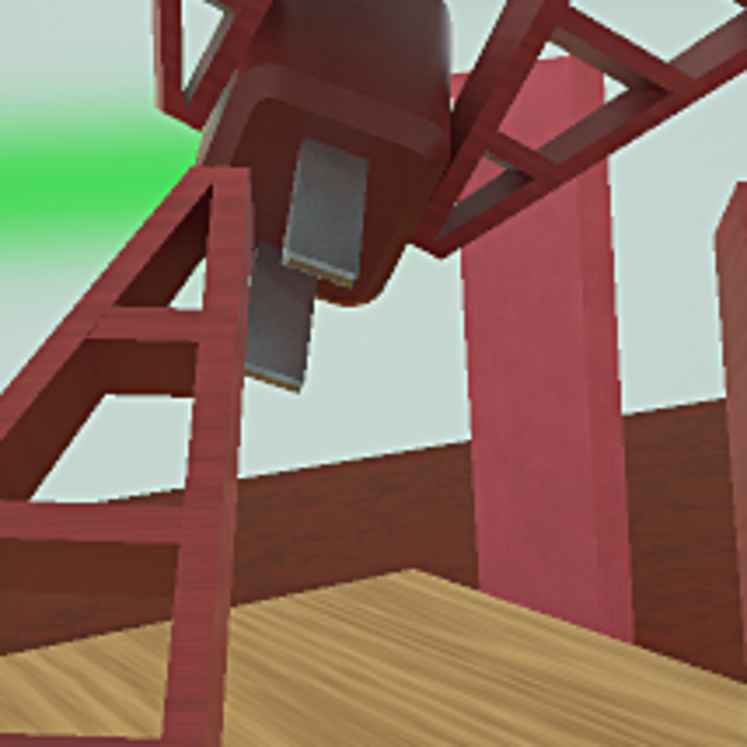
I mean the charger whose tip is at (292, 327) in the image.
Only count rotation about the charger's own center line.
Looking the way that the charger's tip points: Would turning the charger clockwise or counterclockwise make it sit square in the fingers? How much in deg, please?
Counterclockwise, 9.5 degrees
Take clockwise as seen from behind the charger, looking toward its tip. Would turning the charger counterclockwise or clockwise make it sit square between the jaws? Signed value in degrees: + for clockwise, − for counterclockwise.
-9.5
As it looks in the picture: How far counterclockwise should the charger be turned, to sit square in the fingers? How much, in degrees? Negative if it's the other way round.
-9.5
